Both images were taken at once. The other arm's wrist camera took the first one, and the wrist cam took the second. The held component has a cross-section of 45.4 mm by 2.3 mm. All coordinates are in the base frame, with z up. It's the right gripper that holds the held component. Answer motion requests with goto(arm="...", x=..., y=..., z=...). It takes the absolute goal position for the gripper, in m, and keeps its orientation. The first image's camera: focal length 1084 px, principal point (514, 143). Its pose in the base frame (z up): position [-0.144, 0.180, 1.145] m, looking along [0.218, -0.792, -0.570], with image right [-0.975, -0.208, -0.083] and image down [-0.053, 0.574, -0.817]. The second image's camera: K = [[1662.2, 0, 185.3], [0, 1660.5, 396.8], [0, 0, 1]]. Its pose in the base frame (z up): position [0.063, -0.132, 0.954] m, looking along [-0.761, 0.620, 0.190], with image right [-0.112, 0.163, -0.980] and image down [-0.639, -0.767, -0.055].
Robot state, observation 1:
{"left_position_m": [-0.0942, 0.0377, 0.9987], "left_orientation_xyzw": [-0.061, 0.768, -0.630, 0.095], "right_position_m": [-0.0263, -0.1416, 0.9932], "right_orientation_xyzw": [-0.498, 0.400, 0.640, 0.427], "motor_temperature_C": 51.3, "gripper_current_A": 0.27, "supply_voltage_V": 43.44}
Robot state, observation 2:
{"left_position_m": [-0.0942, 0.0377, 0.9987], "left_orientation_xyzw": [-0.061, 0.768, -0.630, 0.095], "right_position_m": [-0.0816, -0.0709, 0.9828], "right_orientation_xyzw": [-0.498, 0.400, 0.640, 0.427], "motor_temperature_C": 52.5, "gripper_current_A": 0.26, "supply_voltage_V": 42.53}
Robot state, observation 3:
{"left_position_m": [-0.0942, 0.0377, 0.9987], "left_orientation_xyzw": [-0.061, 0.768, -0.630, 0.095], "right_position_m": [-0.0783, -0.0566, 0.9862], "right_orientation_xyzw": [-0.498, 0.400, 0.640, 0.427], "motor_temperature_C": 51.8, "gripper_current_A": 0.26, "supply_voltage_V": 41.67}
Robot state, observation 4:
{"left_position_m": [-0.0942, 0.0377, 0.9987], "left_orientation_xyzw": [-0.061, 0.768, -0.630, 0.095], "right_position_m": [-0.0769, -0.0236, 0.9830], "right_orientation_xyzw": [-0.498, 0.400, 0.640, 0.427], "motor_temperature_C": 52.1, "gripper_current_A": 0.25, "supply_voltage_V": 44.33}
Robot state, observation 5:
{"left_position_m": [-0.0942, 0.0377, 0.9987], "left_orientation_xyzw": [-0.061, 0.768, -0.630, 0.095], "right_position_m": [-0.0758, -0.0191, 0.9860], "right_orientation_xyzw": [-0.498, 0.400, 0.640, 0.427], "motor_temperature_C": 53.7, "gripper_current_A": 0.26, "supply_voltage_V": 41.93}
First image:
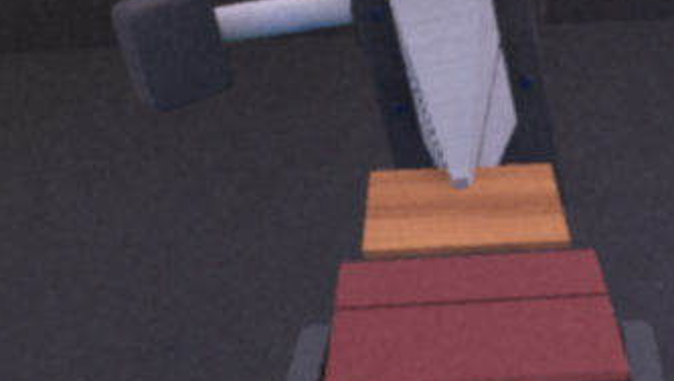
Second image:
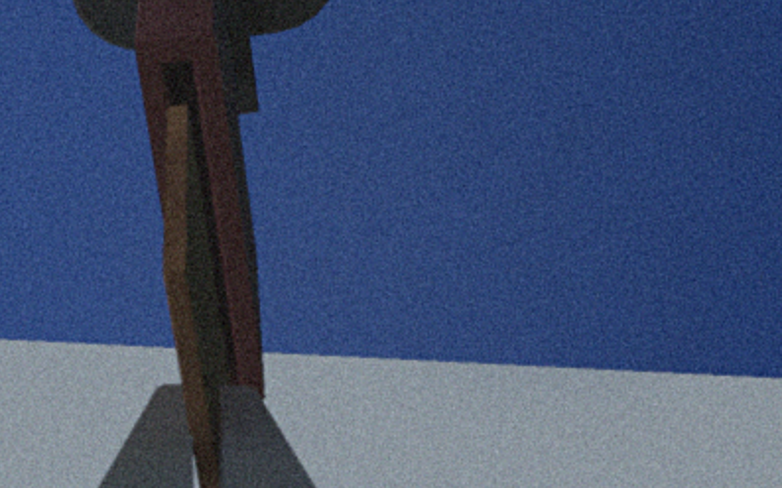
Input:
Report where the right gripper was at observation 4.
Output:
[-0.0769, -0.0236, 0.9830]
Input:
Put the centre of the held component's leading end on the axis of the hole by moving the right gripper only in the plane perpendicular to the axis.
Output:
goto(arm="right", x=-0.0758, y=-0.0191, z=0.9860)
